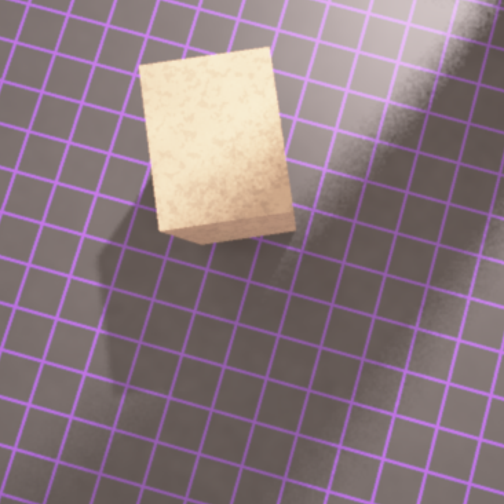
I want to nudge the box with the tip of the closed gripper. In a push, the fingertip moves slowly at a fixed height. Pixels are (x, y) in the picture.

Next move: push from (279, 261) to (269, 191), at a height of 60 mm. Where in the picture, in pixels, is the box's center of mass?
(229, 161)

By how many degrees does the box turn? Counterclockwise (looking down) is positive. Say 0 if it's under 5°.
14
